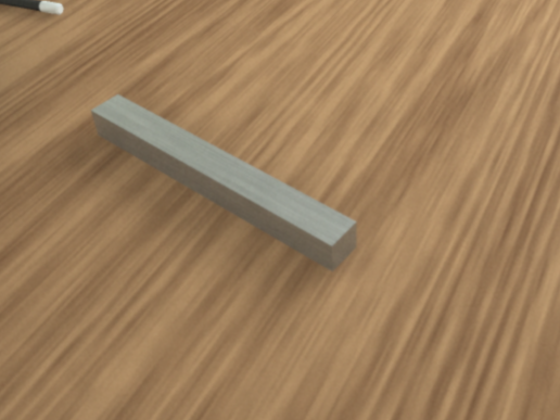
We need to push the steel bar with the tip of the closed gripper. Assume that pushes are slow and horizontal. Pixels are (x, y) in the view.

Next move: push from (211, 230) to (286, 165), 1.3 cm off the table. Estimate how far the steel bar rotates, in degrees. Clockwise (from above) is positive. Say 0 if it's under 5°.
-31
